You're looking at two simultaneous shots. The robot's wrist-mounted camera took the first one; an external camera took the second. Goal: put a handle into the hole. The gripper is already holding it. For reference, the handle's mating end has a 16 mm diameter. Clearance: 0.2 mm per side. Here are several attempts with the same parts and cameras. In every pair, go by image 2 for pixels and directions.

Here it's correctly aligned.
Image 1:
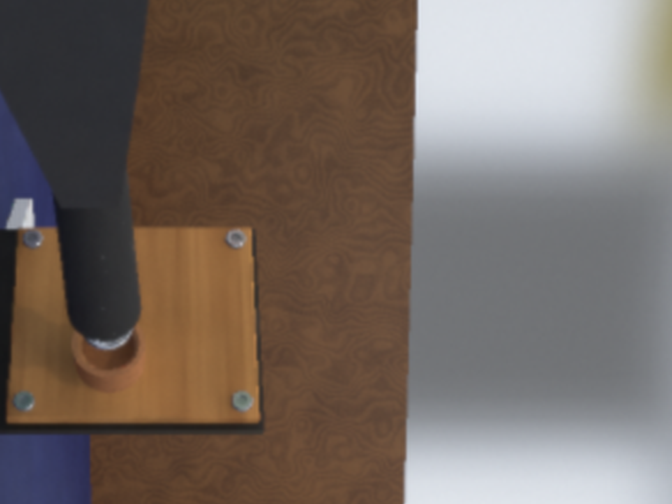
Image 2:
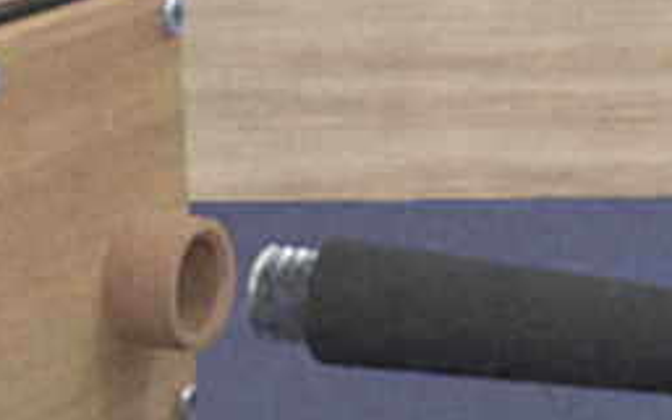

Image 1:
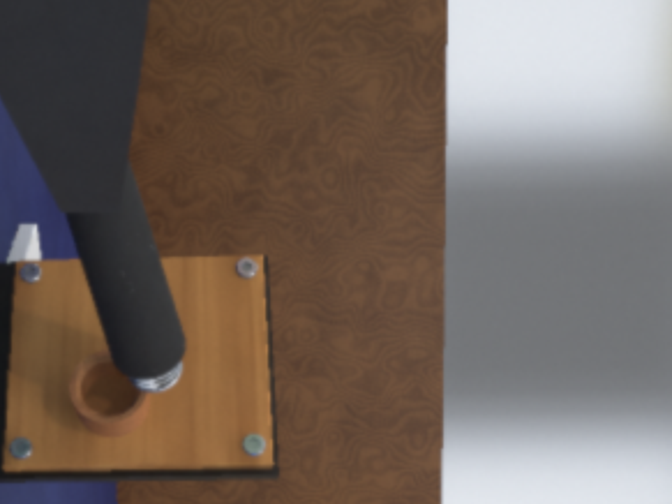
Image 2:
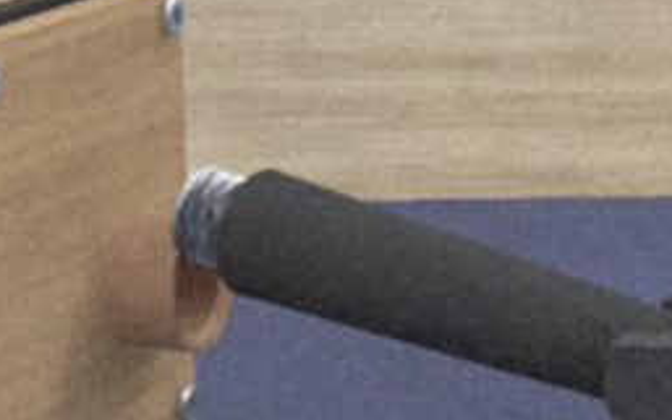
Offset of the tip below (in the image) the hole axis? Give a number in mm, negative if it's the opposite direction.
-11.7
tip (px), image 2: [197, 213]
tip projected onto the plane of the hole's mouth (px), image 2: [188, 212]
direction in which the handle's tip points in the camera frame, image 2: [-0.83, -0.31, 0.46]
